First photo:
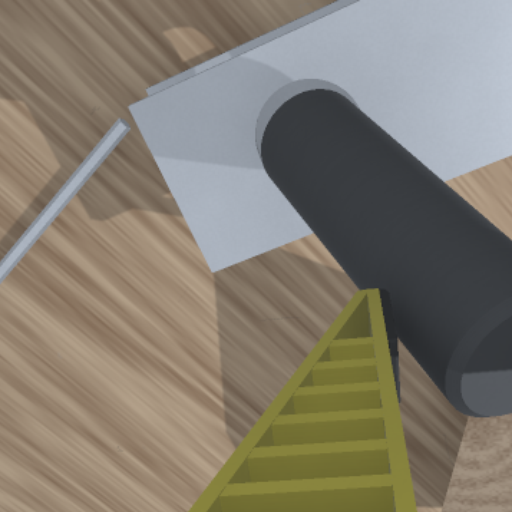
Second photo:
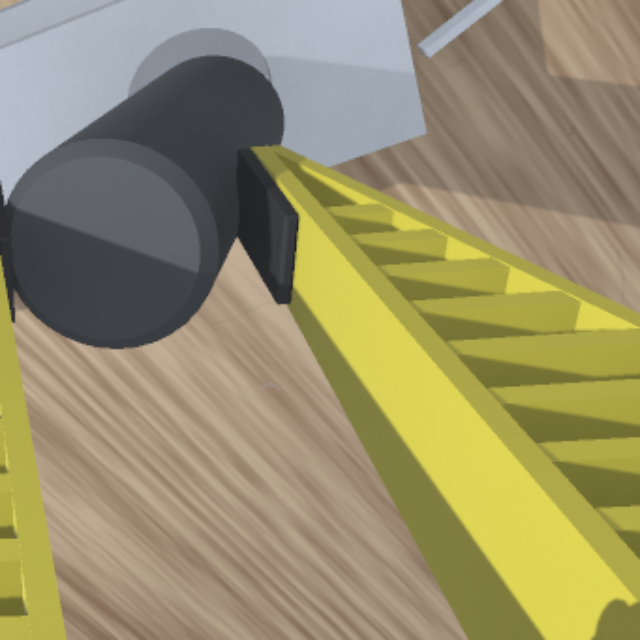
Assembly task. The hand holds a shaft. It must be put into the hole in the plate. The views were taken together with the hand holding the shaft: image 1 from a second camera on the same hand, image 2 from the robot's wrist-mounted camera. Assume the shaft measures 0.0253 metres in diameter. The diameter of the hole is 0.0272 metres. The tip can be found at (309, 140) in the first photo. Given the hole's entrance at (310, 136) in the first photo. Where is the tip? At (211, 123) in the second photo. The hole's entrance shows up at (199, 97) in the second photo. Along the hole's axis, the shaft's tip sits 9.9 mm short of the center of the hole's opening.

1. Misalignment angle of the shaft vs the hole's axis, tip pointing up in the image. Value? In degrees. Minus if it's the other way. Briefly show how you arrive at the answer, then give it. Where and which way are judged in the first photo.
Tip at (309, 140)
50 mm back along its center line: (410, 245)
If it were straight, that would be at (305, 208)
The difference has a component of 44.6 px down in the image
At about 5.22 px/mm, that's 44.6 / 5.22 = 8.5 mm
Its back end leans asin(8.5 / 50) = 10° that way, so its tip points up in the image
Answer: 10

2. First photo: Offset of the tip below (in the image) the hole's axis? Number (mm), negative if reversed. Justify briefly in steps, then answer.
Tip at (309, 140), hole at (310, 136)
Gap along the axis ≈ 9.9 mm
Pushed straight in, it lands at (309, 130)
Its miss has a component of 6.1 px up in the image
Scale that way ≈ 4.12 px/mm
Offset = 6.1 / 4.12 = 1.5 mm
Answer: -1.5

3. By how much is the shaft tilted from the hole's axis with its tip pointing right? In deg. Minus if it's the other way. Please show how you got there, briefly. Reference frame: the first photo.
Tip at (309, 140)
50 mm back along its center line: (410, 245)
If it were straight, that would be at (305, 208)
The difference has a component of 108.2 px right
At about 5.48 px/mm, that's 108.2 / 5.48 = 19.7 mm
Its back end leans asin(19.7 / 50) = 23° that way, so its tip points left
Answer: -23

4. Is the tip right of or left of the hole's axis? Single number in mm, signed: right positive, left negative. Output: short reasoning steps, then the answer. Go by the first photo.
Tip at (309, 140), hole at (310, 136)
Gap along the axis ≈ 9.9 mm
Pushed straight in, it lands at (309, 130)
Its miss has a component of 0.7 px left
Scale that way ≈ 4.08 px/mm
Offset = 0.7 / 4.08 = 0.2 mm
Answer: -0.2
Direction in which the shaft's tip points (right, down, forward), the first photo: [-0.36, -0.59, 0.73]
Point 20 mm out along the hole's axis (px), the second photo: (226, 136)
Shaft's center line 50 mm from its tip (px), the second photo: (161, 181)
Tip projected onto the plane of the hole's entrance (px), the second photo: (198, 104)
